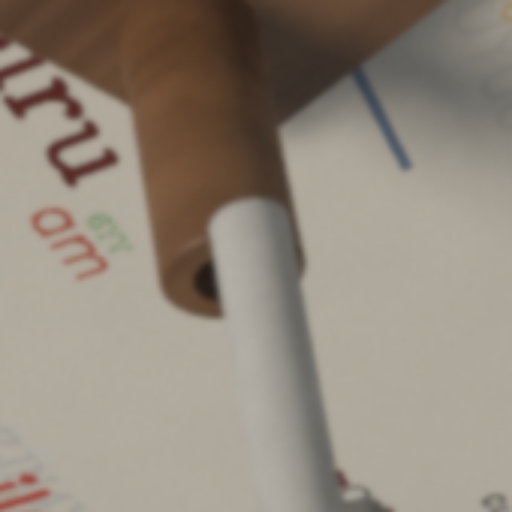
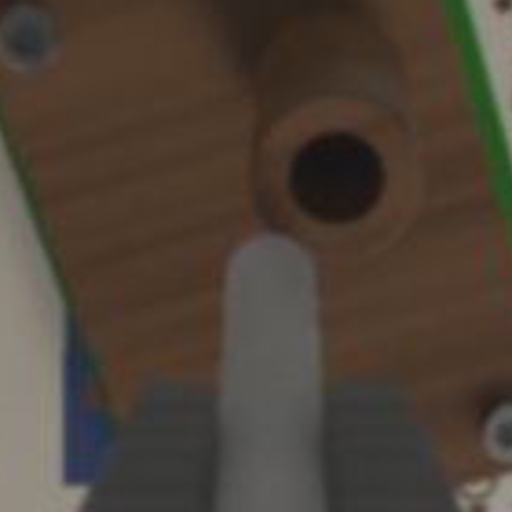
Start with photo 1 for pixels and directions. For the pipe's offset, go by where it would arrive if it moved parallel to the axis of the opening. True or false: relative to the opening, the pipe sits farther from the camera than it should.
False

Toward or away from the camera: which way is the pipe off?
Toward the camera

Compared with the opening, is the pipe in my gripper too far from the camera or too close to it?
It's too close to the camera.

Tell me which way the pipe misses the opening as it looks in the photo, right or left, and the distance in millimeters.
Right, 2.5 millimeters

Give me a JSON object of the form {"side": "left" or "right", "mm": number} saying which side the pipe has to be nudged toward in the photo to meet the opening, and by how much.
{"side": "left", "mm": 2.5}

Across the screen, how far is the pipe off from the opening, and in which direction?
2.5 mm to the right
